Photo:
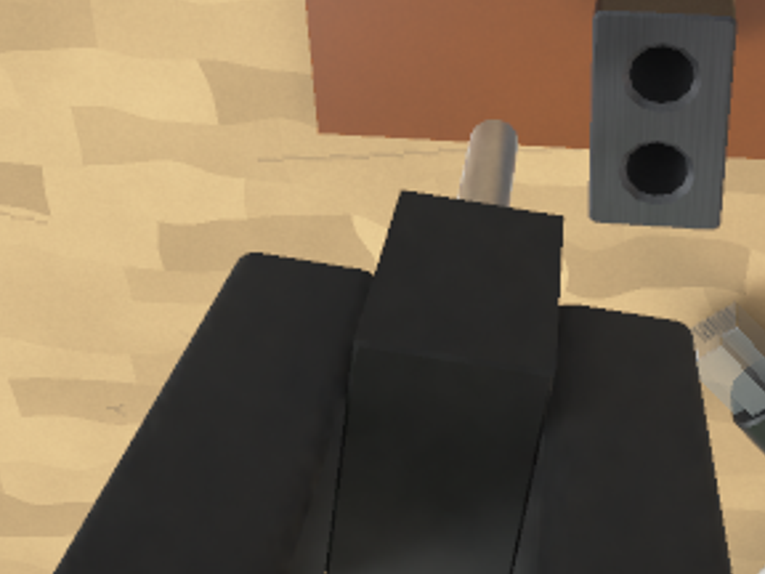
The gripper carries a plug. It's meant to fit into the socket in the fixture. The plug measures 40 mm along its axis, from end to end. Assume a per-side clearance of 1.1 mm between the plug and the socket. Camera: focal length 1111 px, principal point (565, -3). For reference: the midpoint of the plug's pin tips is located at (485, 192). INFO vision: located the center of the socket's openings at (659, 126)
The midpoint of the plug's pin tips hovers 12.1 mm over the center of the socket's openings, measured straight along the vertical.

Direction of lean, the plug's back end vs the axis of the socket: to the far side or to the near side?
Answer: Near side
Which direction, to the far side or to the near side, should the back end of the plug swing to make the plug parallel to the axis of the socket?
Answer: Far side
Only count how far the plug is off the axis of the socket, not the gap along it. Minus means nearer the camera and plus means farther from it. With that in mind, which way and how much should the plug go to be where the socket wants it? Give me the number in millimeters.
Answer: -3.4 mm
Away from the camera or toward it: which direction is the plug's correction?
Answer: Toward the camera.
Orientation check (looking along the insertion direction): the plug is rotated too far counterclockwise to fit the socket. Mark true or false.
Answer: False
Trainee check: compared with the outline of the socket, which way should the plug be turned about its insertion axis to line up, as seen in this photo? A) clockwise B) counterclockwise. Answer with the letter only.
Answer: B
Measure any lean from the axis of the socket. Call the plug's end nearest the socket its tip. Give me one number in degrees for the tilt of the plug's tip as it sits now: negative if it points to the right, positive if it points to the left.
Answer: +3.3°
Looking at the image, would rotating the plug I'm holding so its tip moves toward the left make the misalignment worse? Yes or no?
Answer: Yes
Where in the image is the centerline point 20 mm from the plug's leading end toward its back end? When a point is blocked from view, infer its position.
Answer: (463, 318)
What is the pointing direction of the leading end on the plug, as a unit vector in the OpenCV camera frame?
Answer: [0.03, -0.37, 0.93]
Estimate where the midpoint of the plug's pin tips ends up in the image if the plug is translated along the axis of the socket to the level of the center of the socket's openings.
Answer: (502, 129)
